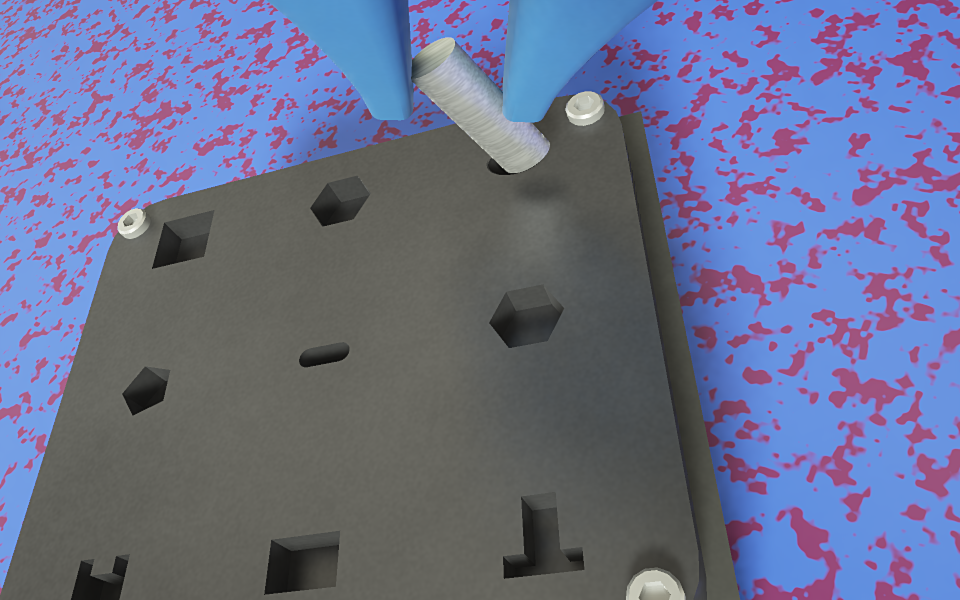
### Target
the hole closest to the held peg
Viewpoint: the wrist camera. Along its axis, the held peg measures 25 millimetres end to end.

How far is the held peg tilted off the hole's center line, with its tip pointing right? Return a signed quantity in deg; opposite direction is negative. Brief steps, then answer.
Tip at (526, 155)
20 mm back along its center line: (451, 80)
If it were straight, that would be at (489, 59)
The difference has a component of 43.1 px left
At about 7.06 px/mm, that's 43.1 / 7.06 = 6.1 mm
Its tail end leans asin(6.1 / 20) = 18° that way, so its tip points right
Answer: 18
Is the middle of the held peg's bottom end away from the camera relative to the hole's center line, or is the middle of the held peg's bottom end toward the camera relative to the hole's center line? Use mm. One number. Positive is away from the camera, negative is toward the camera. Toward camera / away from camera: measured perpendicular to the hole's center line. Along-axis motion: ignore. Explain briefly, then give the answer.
Tip at (526, 155), hole at (515, 157)
Gap along the axis ≈ 4.6 mm
Pushed straight in, it lands at (533, 174)
Its miss has a component of 22.5 px toward the camera
Scale that way ≈ 4.22 px/mm
Offset = 22.5 / 4.22 = 5.3 mm
Answer: -5.3
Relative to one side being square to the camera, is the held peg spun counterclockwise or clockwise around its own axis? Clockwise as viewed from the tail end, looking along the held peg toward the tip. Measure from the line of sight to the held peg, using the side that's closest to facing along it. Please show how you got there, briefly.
Across its tip, its midline runs from (504, 166) to (549, 144)
Square to the camera, that would run from (507, 174) to (545, 136)
So it's rolled about 28° clockwise
Answer: clockwise
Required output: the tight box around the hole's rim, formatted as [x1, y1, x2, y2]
[488, 141, 543, 174]
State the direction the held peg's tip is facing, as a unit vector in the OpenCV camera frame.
[0.58, 0.41, 0.70]
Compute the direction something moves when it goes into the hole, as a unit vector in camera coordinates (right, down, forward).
[0.31, 0.53, 0.79]
